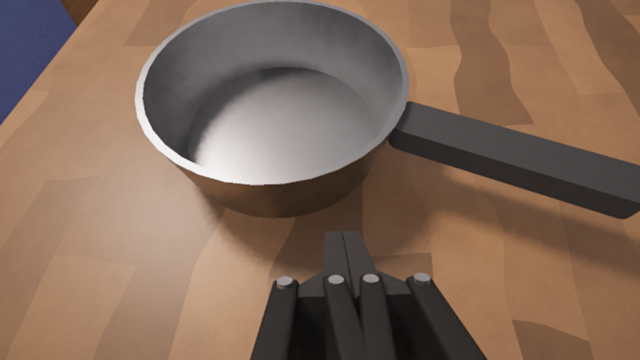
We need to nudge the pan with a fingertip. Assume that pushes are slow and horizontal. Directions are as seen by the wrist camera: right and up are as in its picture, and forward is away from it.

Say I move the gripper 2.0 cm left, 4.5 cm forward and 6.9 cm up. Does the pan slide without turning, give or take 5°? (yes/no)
yes

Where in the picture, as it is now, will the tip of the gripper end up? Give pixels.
[300, 113]

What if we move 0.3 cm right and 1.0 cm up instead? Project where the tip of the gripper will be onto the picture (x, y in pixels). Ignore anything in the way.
[349, 233]
